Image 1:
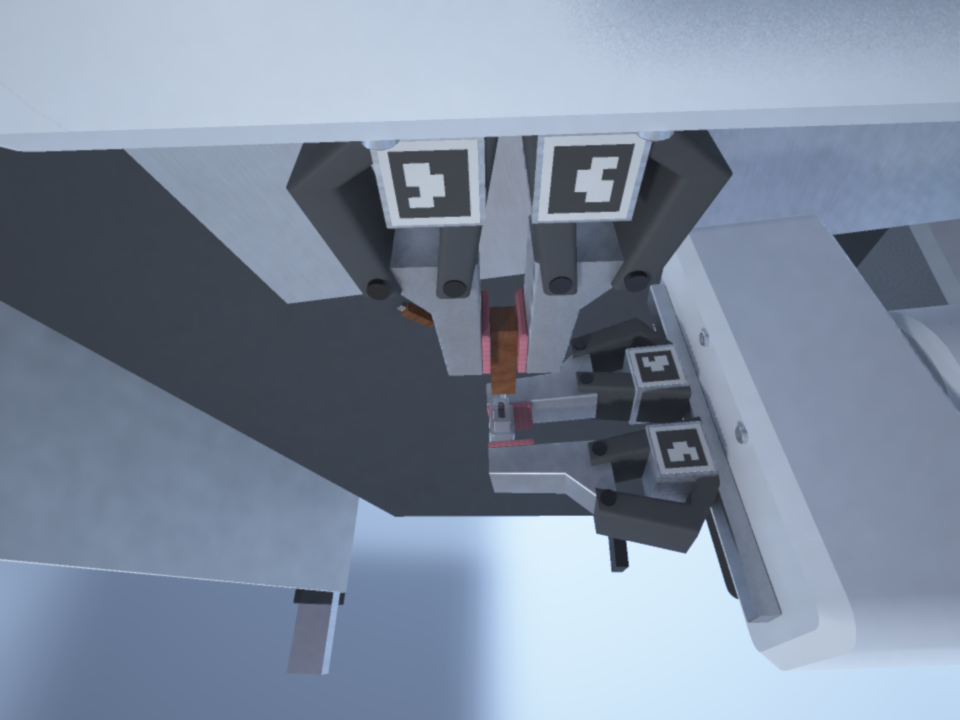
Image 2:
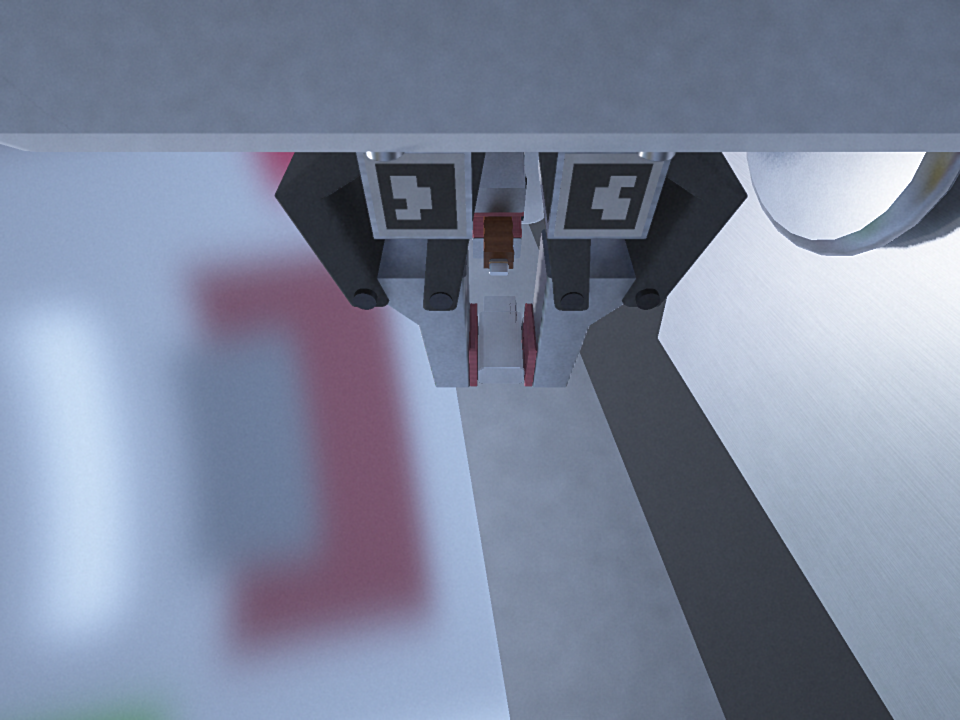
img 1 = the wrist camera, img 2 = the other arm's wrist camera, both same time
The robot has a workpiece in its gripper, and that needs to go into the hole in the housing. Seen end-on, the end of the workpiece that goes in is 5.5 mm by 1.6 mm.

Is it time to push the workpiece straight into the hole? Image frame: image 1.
Yes. It's lined up and straight, so push it straight in.
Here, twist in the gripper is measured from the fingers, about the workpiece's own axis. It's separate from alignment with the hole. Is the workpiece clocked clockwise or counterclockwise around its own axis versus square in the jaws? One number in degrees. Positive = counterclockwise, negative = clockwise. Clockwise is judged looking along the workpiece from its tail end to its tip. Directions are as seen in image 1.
0
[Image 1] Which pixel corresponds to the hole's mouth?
(501, 409)
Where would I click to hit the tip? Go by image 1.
(502, 391)
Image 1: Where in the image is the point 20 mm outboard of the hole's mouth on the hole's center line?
(502, 372)
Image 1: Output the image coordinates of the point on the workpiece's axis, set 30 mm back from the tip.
(503, 324)
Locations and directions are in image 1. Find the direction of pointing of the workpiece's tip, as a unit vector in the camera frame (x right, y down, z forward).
[0.03, 0.62, 0.79]
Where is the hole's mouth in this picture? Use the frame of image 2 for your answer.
(499, 301)
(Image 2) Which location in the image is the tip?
(498, 273)
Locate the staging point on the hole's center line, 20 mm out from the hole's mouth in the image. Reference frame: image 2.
(498, 250)
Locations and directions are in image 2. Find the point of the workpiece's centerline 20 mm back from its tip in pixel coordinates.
(497, 226)
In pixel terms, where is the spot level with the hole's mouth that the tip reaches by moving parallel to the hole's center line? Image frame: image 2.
(499, 301)
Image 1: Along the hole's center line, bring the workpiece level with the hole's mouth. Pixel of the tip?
(502, 409)
